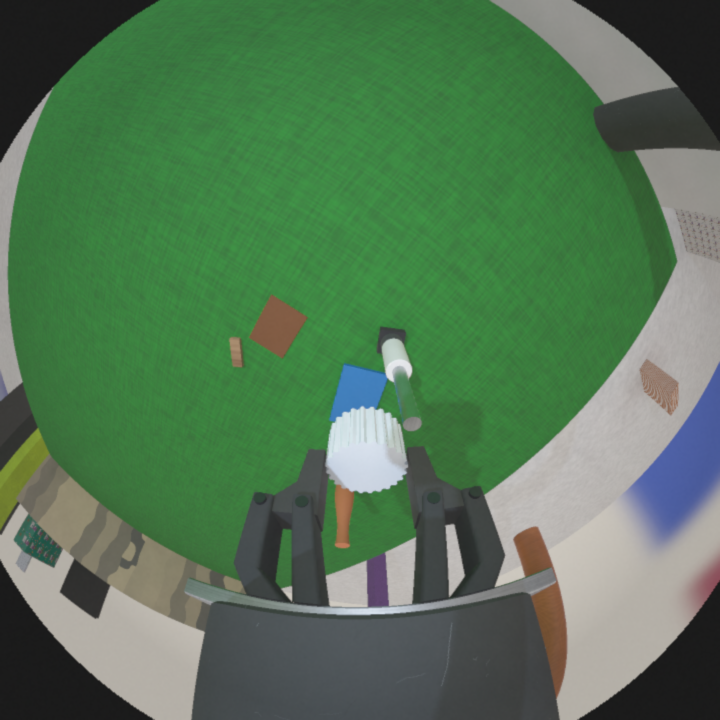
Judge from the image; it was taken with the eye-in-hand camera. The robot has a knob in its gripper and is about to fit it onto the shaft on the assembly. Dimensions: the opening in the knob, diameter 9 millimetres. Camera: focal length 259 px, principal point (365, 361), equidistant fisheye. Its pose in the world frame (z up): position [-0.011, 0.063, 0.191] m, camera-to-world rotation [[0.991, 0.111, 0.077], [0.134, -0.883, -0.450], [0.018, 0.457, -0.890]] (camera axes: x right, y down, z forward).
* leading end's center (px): (365, 435)
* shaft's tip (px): (412, 424)
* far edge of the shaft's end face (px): (412, 430)
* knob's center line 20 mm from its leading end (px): (366, 467)
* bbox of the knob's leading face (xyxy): [332, 408, 398, 457]
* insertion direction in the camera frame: [-0.02, -0.46, 0.89]
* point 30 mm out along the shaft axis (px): (424, 475)
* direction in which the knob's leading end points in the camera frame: [-0.02, -0.44, 0.90]
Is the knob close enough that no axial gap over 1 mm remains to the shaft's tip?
yes
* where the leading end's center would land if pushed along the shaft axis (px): (365, 434)
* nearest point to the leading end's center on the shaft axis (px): (412, 424)
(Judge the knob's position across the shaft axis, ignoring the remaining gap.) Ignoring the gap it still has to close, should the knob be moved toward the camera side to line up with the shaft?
Yes
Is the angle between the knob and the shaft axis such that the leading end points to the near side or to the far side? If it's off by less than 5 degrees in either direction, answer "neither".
neither
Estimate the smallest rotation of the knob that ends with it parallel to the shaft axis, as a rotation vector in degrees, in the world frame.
[1, 0, 0]
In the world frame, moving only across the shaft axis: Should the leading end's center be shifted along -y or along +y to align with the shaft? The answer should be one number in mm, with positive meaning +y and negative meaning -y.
+8.6
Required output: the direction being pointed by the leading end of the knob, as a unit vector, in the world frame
[0.00, -0.01, -1.00]
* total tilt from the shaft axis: 0.9 degrees
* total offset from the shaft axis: 22.2 mm
